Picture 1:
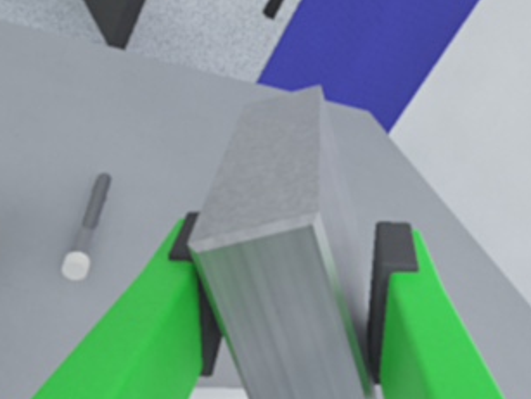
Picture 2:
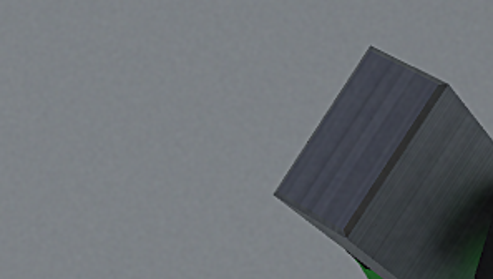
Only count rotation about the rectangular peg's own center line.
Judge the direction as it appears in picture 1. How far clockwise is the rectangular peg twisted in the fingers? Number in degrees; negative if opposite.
-17
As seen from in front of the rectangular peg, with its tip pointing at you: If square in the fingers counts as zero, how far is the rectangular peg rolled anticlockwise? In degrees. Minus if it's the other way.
-17
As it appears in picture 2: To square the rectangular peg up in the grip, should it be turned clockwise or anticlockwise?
anticlockwise
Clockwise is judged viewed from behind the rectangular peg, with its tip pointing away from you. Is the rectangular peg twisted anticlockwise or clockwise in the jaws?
anticlockwise
